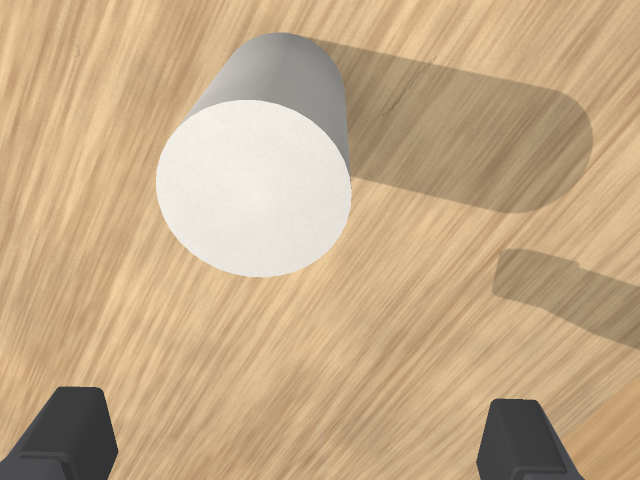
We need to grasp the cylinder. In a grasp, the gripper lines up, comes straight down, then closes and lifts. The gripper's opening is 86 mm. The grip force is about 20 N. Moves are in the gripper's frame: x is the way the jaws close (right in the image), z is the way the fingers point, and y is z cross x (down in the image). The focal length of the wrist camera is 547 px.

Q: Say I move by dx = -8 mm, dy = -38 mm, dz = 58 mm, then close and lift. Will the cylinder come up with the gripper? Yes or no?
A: Yes

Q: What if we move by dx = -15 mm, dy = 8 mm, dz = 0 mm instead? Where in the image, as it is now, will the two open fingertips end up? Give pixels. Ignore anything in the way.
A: [55, 442] and [413, 452]

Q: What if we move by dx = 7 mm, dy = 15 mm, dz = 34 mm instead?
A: [184, 367] and [470, 375]
